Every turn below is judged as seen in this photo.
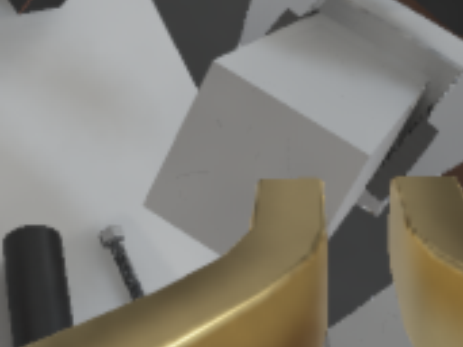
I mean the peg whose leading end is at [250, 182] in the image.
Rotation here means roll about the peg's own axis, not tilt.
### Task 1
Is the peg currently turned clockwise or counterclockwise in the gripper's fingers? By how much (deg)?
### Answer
9 degrees counterclockwise
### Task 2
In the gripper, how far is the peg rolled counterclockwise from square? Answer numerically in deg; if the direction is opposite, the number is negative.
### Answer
9
